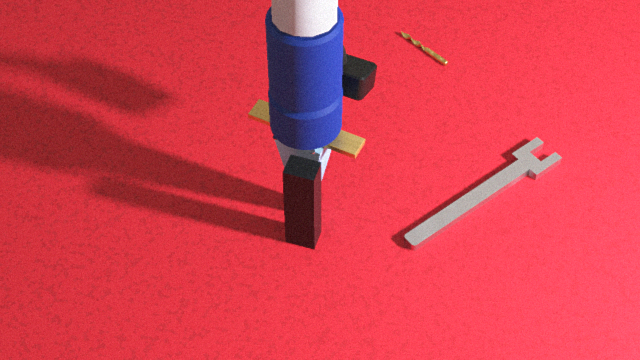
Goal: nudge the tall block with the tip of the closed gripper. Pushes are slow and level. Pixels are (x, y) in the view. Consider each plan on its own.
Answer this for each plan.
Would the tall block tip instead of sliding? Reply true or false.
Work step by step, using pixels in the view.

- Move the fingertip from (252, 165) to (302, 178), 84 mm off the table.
Center of mass: (302, 203)
The push is 84 mm up, and the edge of the base is 14 mm past the center of mass.
Tipping takes table friction over about 0.2, and most tables have more.
Answer: true

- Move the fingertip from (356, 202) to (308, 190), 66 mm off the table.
Center of mass: (302, 203)
The push is 66 mm up, and the edge of the base is 14 mm past the center of mass.
Tipping takes table friction over about 0.2, and most tables have more.
Answer: true
